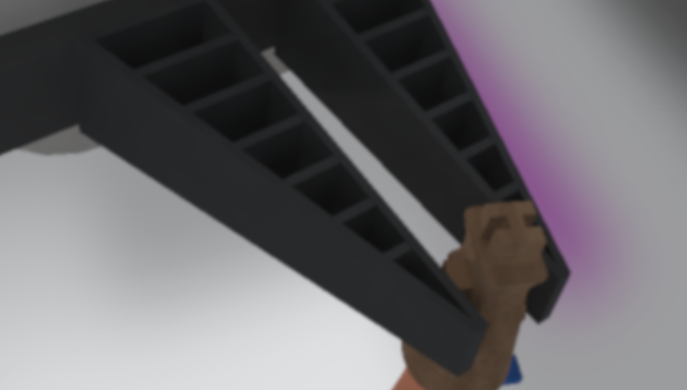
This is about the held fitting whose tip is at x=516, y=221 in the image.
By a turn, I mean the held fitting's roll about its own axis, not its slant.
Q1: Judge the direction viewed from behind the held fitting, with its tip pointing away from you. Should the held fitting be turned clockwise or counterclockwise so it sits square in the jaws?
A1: clockwise
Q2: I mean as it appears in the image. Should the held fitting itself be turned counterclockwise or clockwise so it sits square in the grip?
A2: counterclockwise
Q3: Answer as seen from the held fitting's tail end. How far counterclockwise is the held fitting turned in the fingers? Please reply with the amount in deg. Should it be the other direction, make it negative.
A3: 25
